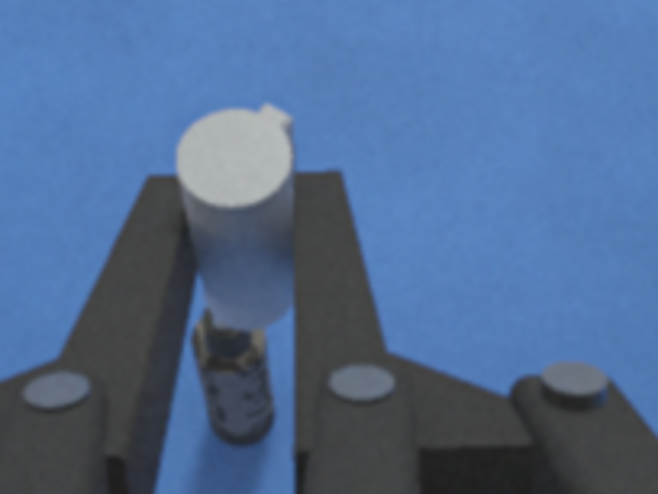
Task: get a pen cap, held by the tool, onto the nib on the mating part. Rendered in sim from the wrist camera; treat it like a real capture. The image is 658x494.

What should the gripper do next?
Move the pen cap 4.1 mm to the left and 10.6 mm away from the viewer. Then guide it straight on.
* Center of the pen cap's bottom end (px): (250, 288)
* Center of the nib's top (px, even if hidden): (222, 303)
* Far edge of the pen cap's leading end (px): (243, 248)
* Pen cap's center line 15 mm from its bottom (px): (242, 228)
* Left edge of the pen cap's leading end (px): (204, 295)
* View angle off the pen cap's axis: 27 deg
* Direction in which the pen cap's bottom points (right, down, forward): [0.02, 0.53, 0.85]
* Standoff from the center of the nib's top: 24.4 mm
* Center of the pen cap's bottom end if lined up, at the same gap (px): (207, 220)
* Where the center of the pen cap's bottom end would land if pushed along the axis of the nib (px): (260, 365)
